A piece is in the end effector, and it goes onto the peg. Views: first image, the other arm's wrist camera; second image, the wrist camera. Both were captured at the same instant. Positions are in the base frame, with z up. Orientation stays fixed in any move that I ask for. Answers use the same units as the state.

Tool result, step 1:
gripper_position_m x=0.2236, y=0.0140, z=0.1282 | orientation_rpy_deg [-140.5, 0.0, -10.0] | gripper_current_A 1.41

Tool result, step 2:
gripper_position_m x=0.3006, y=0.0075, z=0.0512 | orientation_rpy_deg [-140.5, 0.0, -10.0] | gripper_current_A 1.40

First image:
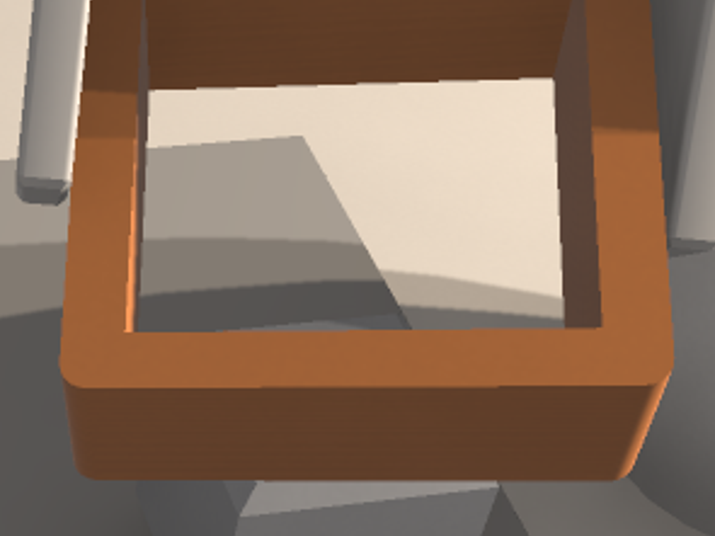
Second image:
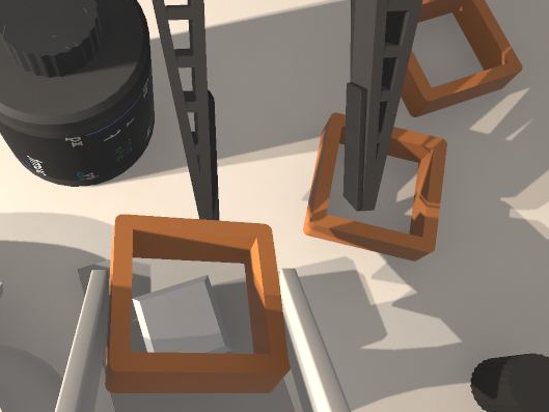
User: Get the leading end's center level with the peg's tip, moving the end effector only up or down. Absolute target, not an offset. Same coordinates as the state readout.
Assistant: x=0.3006, y=0.0075, z=0.0342
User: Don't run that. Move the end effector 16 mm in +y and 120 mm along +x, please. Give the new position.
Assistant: x=0.4206, y=0.0235, z=0.0512
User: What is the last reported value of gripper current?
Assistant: 1.40 A
